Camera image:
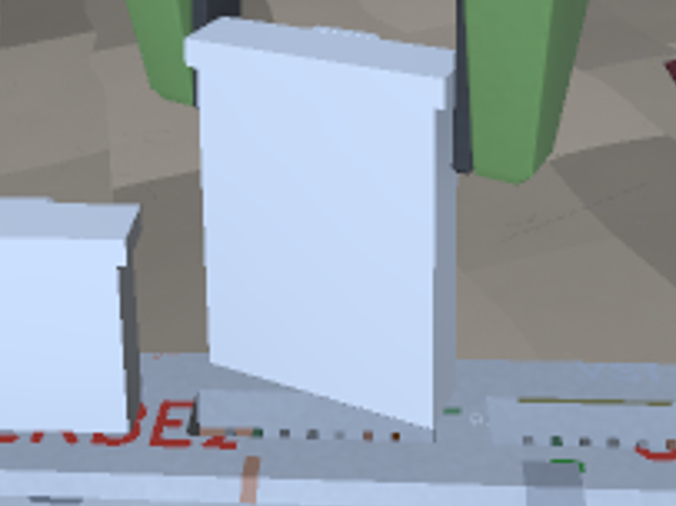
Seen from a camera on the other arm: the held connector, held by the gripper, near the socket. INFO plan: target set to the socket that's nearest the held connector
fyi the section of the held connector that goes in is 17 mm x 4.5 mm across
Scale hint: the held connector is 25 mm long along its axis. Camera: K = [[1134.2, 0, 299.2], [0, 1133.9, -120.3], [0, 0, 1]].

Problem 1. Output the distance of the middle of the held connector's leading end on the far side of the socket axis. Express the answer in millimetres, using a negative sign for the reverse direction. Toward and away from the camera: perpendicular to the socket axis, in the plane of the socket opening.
-1.0
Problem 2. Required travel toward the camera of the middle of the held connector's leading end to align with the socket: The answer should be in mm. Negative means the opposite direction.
-1.0
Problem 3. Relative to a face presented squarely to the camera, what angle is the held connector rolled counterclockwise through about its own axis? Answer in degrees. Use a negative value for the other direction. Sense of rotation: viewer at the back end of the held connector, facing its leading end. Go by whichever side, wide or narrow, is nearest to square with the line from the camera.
-26
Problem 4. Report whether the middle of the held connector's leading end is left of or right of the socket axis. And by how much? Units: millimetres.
1.4 mm right
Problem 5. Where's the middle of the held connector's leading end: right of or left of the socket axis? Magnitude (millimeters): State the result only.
1.4 mm right
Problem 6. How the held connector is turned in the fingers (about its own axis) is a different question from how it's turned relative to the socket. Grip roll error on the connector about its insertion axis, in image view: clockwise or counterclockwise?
counterclockwise
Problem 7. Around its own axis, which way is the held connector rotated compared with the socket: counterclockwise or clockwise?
clockwise
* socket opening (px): [311, 414]
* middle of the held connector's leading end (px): [329, 379]
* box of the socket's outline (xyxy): [185, 389, 435, 442]
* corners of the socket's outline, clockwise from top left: [197, 389], [432, 395], [435, 442], [185, 435]
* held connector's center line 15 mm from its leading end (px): [326, 183]
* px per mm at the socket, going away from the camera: 9.2
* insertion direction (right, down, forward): [0.03, 0.98, 0.20]
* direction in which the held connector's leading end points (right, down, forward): [0.02, 0.98, 0.21]
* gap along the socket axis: 3.5 mm
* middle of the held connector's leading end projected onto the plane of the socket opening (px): [331, 423]
